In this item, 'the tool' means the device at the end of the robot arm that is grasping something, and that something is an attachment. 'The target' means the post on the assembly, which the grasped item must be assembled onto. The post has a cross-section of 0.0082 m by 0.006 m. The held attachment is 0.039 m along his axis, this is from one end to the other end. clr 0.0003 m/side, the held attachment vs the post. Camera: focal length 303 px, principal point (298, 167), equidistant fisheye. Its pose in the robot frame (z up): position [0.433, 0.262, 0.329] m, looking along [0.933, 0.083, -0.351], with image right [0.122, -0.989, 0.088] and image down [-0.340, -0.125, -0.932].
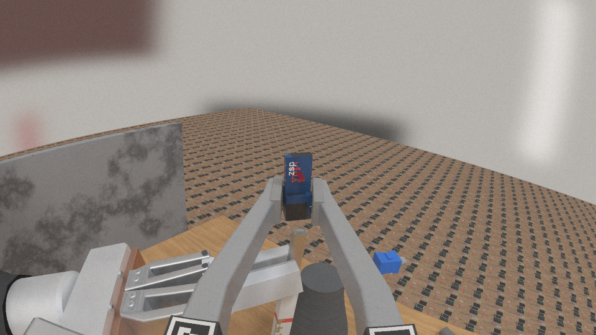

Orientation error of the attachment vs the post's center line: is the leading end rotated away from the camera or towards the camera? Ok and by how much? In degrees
away, 9°
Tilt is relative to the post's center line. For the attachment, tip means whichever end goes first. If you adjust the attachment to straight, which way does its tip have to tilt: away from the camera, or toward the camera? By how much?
Toward the camera, 9 degrees
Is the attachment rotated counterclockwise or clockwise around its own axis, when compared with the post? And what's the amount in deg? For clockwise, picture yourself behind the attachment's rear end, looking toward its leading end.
clockwise, 4°
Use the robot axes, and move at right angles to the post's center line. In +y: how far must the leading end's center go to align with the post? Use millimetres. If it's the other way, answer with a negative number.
-4
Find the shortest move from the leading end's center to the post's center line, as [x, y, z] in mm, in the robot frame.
[2.1, -3.9, -0.3]
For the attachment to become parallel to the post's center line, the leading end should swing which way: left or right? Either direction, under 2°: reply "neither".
left
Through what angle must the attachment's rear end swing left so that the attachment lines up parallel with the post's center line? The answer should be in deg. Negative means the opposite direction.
-6
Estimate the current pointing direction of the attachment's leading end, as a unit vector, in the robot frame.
[0.12, -0.04, -0.99]
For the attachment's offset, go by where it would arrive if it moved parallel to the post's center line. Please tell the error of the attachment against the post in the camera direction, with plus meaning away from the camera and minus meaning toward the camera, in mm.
-2 mm
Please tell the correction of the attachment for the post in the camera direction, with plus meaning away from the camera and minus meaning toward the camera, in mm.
+2 mm
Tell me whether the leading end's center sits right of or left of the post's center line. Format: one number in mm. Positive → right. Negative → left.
-4
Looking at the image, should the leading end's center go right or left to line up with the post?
right
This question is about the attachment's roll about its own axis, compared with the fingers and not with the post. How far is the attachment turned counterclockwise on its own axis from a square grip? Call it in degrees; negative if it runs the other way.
13
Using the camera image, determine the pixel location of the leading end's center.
(296, 214)
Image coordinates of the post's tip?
(300, 230)
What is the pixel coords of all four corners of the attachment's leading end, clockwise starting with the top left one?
(282, 209), (306, 206), (311, 219), (285, 221)
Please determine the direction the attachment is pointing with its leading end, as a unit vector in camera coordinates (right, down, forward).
[-0.03, 0.89, 0.46]
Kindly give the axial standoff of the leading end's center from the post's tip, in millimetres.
12 mm
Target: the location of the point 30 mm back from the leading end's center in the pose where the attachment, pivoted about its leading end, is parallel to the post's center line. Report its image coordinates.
(304, 167)
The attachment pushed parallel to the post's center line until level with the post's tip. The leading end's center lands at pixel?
(293, 230)
